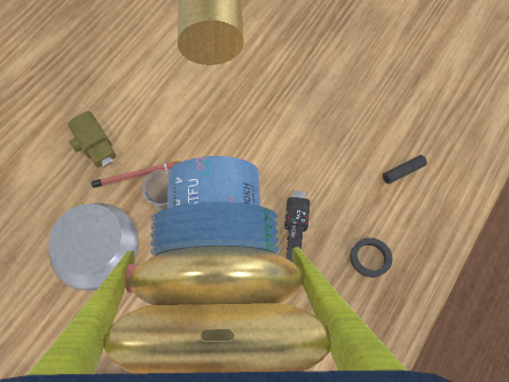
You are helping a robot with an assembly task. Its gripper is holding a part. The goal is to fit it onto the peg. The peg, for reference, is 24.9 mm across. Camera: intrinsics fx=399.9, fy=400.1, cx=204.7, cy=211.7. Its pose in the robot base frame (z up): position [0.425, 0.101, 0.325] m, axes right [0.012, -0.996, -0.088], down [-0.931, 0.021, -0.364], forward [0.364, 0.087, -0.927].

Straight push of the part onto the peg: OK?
Yes. It's lined up and straight, so guide it straight on.

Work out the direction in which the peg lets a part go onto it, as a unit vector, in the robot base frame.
[0.99, 0.02, 0.10]

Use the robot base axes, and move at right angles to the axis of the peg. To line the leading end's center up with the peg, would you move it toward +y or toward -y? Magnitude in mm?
0 mm

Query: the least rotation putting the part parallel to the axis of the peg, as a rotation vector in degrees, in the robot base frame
[0, 0, 0]

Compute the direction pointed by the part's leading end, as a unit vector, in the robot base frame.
[0.99, 0.02, 0.10]
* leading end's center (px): [213, 174]
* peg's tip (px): [210, 44]
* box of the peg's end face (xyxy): [177, 20, 243, 65]
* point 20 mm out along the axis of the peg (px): [211, 91]
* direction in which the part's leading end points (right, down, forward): [-0.01, -0.96, 0.27]
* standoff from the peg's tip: 52 mm
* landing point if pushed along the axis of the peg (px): [210, 44]
